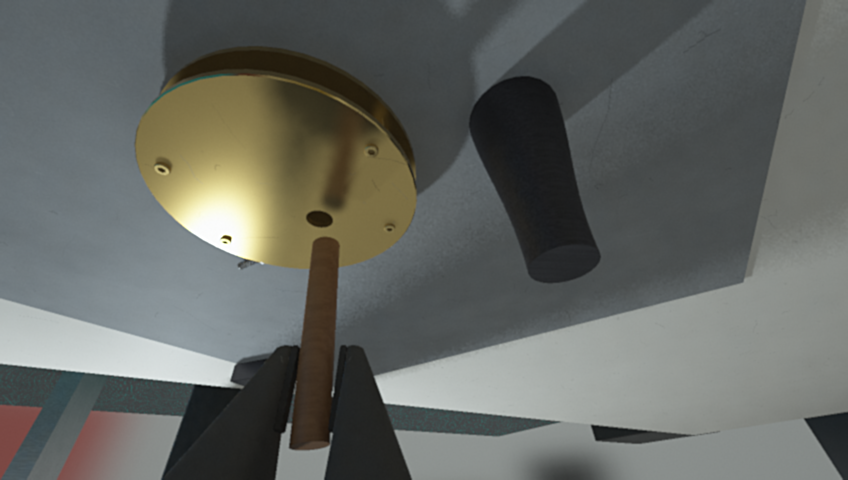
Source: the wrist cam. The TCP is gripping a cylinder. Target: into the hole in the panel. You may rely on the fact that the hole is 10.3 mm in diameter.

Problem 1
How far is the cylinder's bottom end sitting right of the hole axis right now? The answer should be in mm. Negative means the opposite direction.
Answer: 4

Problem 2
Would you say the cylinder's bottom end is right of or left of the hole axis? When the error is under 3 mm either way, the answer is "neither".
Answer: right

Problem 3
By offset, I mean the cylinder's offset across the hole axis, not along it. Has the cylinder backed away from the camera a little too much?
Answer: Yes

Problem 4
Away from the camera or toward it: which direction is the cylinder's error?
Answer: Away from the camera.

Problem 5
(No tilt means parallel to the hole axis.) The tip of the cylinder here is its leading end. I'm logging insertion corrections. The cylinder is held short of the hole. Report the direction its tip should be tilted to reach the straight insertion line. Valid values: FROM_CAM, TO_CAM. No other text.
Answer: TO_CAM

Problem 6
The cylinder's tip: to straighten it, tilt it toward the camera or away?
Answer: Toward, by 4°.

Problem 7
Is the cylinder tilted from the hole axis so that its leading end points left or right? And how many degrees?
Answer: 3° left
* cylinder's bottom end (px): x=326, y=245
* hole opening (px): x=319, y=219
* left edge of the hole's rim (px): x=305, y=216
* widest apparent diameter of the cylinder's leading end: 28 px
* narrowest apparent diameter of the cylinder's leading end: 17 px
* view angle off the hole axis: 50°
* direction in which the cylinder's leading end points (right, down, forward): [-0.12, -0.76, 0.64]

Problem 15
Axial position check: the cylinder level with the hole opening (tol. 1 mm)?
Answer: no
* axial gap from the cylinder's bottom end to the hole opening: 11 mm
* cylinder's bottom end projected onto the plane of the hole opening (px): x=329, y=223
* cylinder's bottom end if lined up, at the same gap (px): x=315, y=241
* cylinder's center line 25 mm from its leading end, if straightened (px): x=316, y=305
